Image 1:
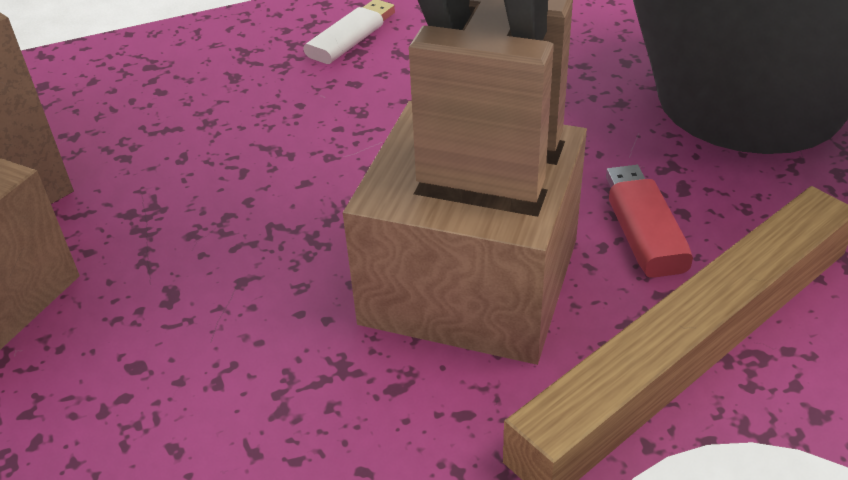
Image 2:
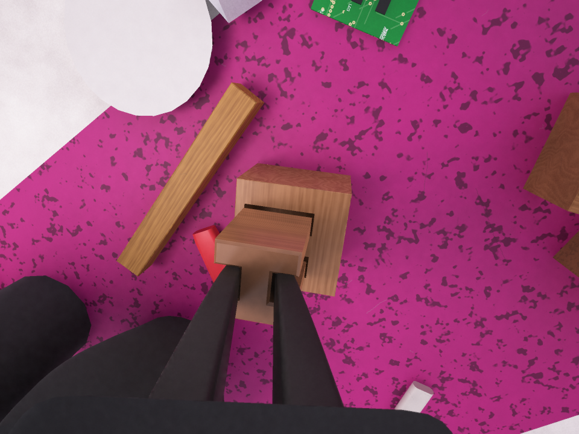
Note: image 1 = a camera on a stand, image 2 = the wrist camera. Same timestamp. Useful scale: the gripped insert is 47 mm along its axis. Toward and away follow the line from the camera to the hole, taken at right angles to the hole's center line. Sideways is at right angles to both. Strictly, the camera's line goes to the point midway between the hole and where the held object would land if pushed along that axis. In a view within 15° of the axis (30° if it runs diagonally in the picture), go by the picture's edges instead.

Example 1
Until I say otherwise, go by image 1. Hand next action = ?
It's lined up and straight, so push it straight in.
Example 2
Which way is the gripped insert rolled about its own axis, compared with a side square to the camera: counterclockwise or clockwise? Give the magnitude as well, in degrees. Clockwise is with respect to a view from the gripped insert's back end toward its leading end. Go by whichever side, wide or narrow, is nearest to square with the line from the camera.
clockwise, 15°
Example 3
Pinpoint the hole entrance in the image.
(491, 166)
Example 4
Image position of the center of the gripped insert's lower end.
(491, 158)
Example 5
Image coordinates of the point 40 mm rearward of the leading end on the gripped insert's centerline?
(493, 40)
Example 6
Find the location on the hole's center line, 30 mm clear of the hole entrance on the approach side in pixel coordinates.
(492, 82)
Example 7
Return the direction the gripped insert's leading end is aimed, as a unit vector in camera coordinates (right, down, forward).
[0.04, 0.74, 0.67]
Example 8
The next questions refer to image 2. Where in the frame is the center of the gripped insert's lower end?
(274, 243)
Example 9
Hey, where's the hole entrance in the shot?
(275, 241)
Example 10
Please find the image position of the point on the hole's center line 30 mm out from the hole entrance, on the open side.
(264, 265)
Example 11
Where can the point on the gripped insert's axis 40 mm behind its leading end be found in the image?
(257, 278)
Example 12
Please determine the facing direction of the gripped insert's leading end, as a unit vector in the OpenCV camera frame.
[0.14, -0.31, 0.94]
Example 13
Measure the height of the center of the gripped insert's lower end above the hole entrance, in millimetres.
3.3 mm
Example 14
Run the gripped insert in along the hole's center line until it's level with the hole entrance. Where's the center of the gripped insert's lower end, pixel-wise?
(275, 241)
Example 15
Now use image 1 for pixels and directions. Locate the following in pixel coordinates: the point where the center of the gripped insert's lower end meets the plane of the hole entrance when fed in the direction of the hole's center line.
(491, 166)
